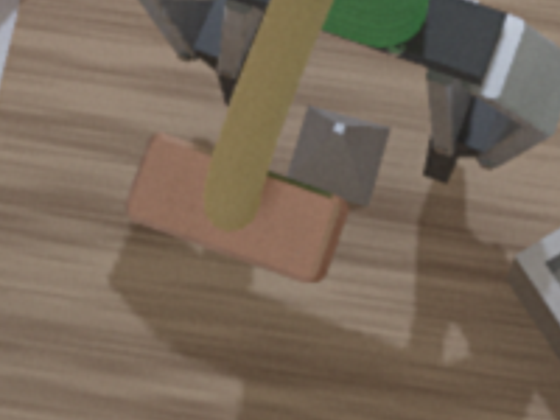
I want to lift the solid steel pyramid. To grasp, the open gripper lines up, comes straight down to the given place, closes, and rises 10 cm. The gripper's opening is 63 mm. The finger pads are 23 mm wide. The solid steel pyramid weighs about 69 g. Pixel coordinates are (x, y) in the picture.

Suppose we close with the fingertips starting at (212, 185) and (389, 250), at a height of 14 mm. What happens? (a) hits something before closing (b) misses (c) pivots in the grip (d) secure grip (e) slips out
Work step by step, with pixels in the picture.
Way in: clear.
Between the pads: nothing. They close 10 mm to the side of it.
Answer: b
